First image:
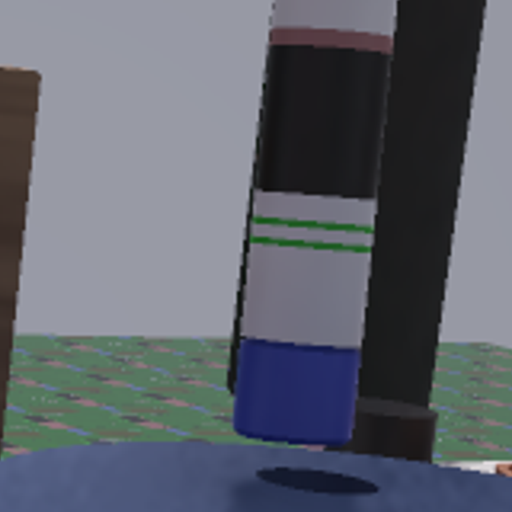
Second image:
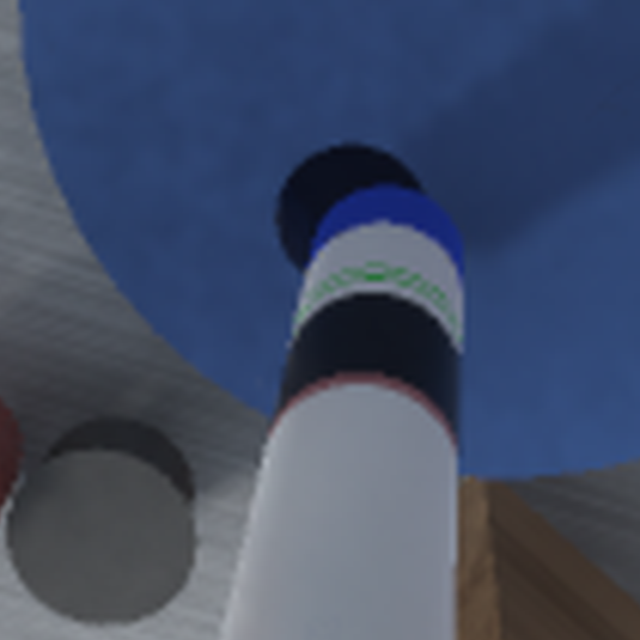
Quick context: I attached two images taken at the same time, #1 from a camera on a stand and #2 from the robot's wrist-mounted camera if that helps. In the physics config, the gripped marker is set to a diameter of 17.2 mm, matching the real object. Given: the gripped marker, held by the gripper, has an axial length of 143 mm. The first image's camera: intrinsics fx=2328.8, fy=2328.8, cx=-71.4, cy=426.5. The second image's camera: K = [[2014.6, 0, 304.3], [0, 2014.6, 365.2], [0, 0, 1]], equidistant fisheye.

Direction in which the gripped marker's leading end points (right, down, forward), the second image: [0.08, -0.38, 0.92]
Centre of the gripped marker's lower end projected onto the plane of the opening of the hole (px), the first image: (285, 479)
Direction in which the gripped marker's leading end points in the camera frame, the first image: [-0.08, 0.99, 0.11]
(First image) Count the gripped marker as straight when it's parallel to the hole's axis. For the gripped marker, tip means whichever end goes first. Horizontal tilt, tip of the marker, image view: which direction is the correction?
Left
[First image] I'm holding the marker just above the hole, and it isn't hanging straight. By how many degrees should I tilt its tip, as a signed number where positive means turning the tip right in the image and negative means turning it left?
-2°
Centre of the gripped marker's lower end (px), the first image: (290, 439)
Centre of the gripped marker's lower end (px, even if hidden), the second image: (388, 255)
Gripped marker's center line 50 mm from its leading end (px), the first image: (326, 88)
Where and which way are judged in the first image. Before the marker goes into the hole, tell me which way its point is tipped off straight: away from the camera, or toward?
Toward
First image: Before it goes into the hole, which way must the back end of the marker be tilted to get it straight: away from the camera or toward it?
The back end must be tilted 4° toward the camera.
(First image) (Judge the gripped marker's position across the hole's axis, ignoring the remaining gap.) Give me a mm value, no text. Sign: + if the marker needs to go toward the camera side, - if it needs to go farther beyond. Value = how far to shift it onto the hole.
-2.2
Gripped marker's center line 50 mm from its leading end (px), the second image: (365, 437)
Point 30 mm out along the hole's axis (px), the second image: (346, 294)
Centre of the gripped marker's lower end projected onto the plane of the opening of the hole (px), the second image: (388, 241)
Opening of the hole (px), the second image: (351, 218)
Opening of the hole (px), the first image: (317, 481)
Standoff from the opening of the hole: 6.0 mm
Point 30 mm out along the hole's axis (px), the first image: (344, 275)
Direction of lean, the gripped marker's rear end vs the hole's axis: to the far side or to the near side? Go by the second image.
Far side
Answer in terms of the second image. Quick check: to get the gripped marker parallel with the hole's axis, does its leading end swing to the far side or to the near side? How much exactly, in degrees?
Far side, 3°
